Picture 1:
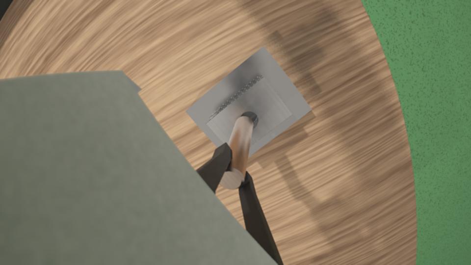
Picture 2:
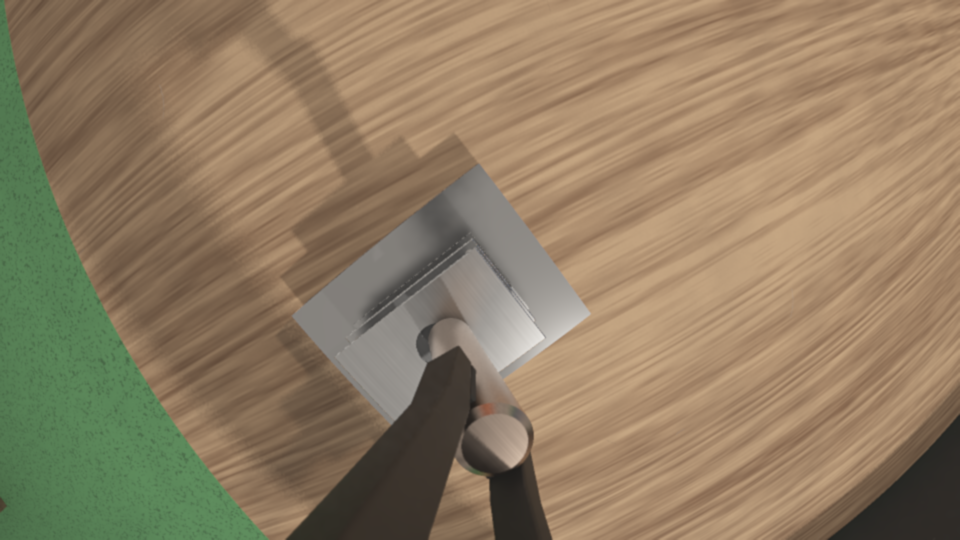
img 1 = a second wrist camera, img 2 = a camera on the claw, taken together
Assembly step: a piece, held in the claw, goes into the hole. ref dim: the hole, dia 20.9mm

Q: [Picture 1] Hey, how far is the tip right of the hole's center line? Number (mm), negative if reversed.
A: -5.0
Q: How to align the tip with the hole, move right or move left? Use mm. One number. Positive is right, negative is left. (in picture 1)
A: 5.0
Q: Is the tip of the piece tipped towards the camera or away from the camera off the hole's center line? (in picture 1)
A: towards
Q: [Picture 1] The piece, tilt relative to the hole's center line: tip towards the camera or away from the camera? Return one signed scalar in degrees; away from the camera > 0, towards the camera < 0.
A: -7
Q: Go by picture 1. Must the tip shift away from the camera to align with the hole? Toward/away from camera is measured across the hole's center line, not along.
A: no
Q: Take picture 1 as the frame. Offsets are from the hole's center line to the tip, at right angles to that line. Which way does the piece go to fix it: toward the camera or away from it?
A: Toward the camera, 3.4 mm.
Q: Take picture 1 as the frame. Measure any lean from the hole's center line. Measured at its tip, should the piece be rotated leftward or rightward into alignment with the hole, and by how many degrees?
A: Leftward, 5°
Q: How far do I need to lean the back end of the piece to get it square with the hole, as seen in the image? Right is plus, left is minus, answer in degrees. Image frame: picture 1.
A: 5°
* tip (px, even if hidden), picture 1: x=244, y=123
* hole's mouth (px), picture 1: x=249, y=120
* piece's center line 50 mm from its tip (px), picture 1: x=239, y=145
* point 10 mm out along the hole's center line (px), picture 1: x=249, y=123
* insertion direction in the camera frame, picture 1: [0.04, -0.30, 0.95]
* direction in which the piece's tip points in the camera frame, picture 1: [0.13, -0.41, 0.90]
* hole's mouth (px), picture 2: x=439, y=345
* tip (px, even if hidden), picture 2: x=450, y=338
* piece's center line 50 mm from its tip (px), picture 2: x=464, y=373
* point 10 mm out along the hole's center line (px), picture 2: x=438, y=353
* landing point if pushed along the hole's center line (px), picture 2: x=450, y=337
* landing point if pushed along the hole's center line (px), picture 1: x=244, y=123
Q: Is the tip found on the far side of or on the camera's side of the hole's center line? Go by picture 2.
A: camera's side
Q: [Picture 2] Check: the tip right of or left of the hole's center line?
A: right
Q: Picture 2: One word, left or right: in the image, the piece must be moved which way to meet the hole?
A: left
